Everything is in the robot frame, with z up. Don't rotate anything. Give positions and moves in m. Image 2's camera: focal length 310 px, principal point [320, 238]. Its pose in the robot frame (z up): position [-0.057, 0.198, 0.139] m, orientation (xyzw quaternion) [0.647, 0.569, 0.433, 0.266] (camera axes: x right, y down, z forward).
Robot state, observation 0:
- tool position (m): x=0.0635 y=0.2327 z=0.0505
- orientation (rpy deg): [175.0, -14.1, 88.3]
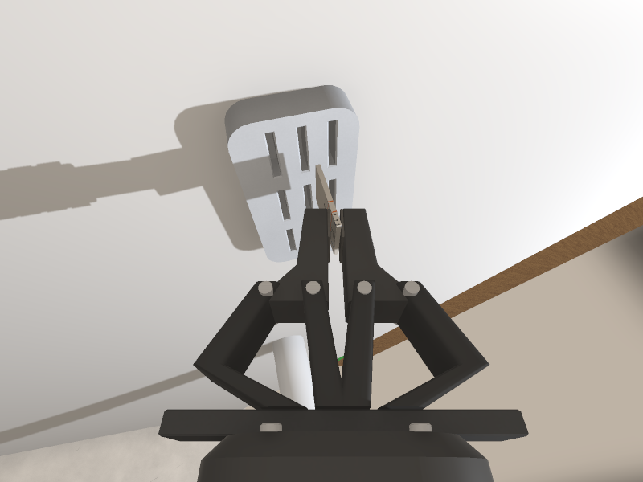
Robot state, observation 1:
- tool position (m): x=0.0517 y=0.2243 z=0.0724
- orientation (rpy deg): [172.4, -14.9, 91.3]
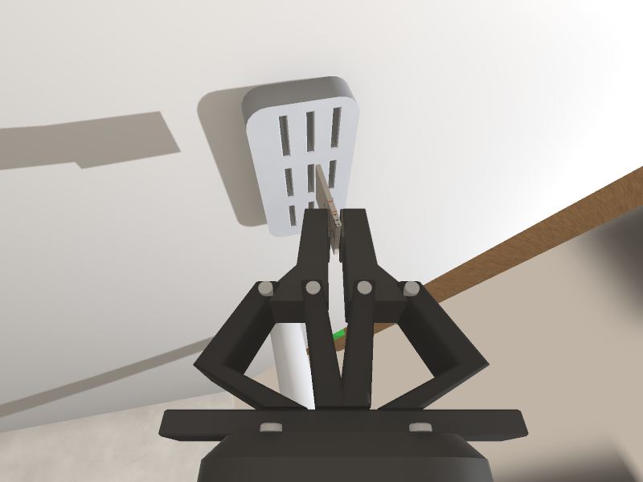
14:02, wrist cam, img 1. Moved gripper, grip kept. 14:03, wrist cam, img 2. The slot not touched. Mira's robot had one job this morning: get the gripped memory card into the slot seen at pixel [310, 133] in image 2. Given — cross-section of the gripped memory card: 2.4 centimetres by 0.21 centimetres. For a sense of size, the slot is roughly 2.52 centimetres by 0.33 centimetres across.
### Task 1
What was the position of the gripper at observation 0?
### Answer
x=0.0635 y=0.2327 z=0.0505
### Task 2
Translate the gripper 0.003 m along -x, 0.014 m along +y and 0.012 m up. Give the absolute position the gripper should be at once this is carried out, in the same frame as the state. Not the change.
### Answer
x=0.0487 y=0.2383 z=0.0844
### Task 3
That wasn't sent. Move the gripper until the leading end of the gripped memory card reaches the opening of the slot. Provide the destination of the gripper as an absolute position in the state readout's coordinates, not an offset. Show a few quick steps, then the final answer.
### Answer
Now at x=0.0517 y=0.2243 z=0.0724
Move by x=0.0000 y=0.0044 z=-0.0323
x: 0.0517 + 0.0000 = 0.0517
y: 0.2243 + 0.0044 = 0.2287
z: 0.0724 - 0.0323 = 0.0401
Answer: x=0.0517 y=0.2287 z=0.0401
